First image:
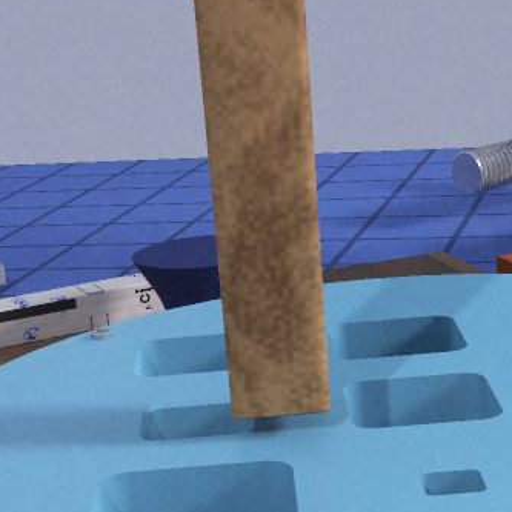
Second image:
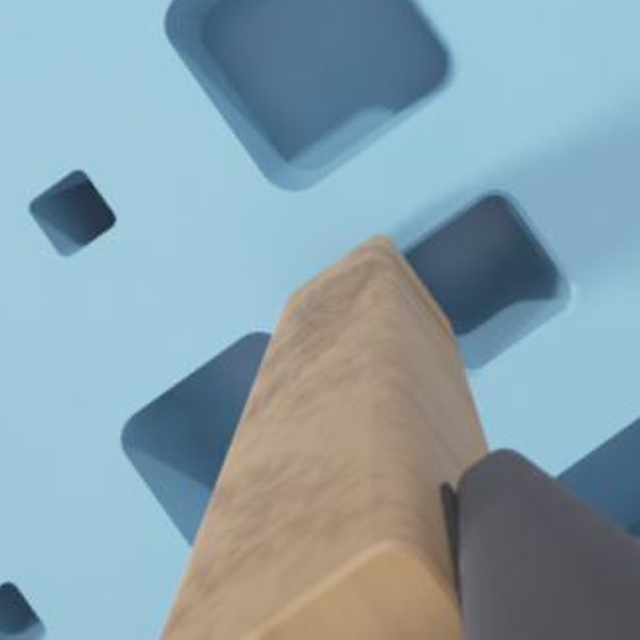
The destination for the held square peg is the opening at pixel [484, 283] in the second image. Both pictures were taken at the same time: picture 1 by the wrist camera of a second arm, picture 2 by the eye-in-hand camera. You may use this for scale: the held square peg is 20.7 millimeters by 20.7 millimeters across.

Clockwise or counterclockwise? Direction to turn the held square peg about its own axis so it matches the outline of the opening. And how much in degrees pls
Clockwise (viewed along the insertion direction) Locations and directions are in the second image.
0°
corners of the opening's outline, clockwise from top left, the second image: [388, 267], [500, 187], [580, 299], [468, 379]
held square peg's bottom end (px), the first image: [279, 400]
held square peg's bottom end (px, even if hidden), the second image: [367, 316]
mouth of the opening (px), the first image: [197, 418]
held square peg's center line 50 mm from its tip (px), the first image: [261, 164]

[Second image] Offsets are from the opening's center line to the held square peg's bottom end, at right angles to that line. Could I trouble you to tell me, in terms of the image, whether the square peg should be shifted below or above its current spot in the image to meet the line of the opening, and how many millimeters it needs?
Above, 4.3 mm

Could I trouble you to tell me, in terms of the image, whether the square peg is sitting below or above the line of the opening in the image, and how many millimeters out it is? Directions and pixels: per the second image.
Below, 4.3 mm
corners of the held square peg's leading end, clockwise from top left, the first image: [233, 390], [323, 382], [329, 412], [234, 420]
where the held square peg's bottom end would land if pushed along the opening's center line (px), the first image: [281, 422]
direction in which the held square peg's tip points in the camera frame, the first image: [0.08, 0.91, 0.40]
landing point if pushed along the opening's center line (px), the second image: [367, 309]

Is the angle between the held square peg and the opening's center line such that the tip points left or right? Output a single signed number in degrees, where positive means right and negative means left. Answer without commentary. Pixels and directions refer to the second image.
0
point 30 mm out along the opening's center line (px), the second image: [508, 328]
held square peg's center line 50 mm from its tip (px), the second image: [366, 422]
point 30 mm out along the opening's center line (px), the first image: [183, 284]
